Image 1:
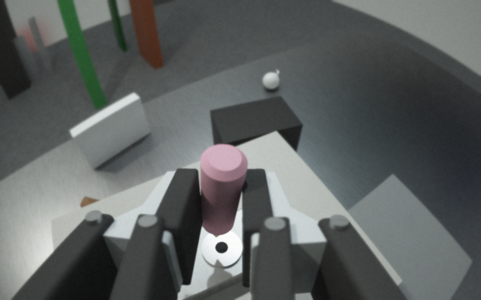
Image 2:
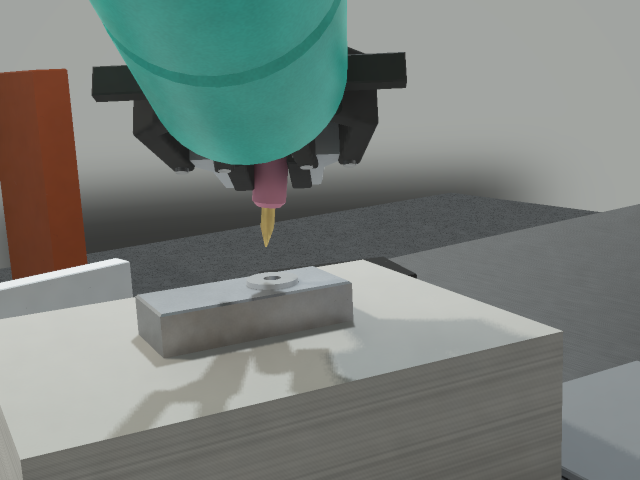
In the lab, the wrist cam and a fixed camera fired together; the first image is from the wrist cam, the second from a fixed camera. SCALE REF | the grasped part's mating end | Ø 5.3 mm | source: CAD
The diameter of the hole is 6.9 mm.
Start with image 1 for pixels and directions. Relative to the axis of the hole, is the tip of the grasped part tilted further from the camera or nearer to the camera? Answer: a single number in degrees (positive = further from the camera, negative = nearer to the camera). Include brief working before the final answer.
Tip at (216,237)
50 mm back along its center line: (222,173)
If it were straight, that would be at (202,172)
The difference has a component of 4.6 px nearer to the camera
At about 2.68 px/mm, that's 4.6 / 2.68 = 1.7 mm
Its back end leans asin(1.7 / 50) = 2° that way, so its tip points further from the camera
So: 2
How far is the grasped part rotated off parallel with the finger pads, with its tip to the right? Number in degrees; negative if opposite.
-7
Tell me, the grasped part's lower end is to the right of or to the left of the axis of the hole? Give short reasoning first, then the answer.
Tip at (216,237), hole at (221,247)
Gap along the axis ≈ 12.7 mm
Pushed straight in, it lands at (218,246)
Its miss has a component of 3.2 px to the left
Scale that way ≈ 1.98 px/mm
Offset = 3.2 / 1.98 = 1.6 mm
So: left
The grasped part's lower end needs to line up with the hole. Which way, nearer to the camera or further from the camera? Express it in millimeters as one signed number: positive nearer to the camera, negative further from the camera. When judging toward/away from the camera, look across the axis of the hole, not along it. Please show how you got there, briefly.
Image 1: tip at (216,237), hole at (221,247)
Image 2: tip at (266,246), hole at (272,278)
Let g be the gap along the axis, d the offset away from image 1's camera, and s the offset to the right in image 1
s ≈ -1.6 mm
In image 1 it looks 5.2 mm out along the axis: 0.35 g + 0.94 d + 0.02 s = 5.2
In image 2 it looks 12.4 mm out along the axis: 0.97 g + 0.24 d + 0.03 s = 12.4
Solving: g = 12.6 mm, d = 0.9 mm
So: 0.9
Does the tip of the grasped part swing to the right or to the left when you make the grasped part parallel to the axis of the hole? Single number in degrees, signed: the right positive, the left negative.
7
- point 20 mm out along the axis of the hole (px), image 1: (218,231)
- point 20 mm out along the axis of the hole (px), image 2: (269,228)
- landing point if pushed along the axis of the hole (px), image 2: (267,277)
